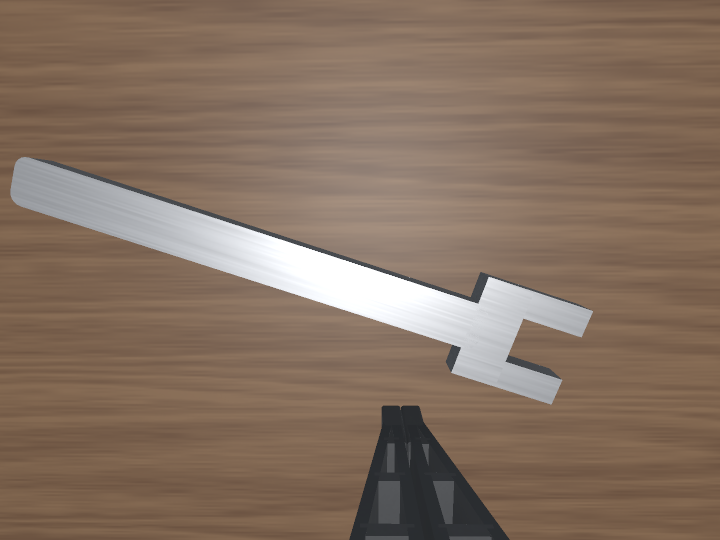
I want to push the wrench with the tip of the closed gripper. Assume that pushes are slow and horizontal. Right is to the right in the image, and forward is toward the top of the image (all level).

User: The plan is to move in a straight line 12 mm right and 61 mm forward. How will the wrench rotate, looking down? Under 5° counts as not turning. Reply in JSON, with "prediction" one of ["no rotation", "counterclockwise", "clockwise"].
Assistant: {"prediction": "counterclockwise"}

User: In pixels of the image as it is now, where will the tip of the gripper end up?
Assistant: (444, 247)

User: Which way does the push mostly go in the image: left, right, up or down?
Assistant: up

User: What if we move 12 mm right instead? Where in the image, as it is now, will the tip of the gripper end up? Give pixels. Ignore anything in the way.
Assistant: (436, 428)

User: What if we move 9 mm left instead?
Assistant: (372, 428)

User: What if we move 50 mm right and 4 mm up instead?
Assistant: (556, 437)
